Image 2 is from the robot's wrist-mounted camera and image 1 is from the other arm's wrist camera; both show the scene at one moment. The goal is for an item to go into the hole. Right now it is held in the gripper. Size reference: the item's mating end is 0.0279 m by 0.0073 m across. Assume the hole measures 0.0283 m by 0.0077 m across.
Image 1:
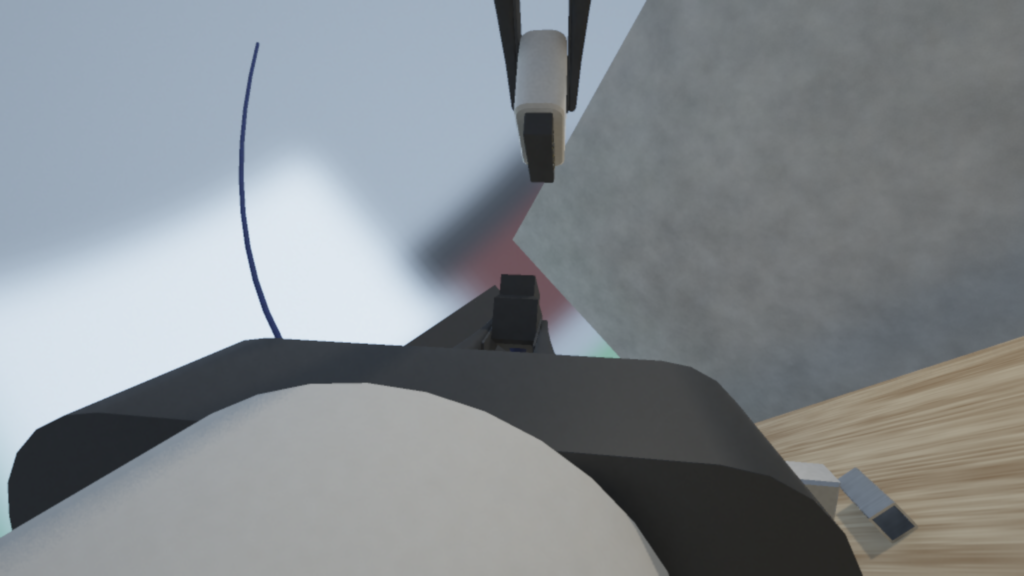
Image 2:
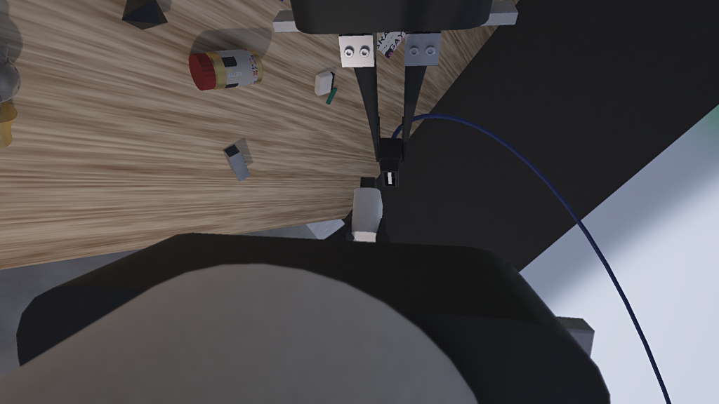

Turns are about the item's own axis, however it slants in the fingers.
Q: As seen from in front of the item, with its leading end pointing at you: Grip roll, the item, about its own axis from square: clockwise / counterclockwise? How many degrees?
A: 0 deg
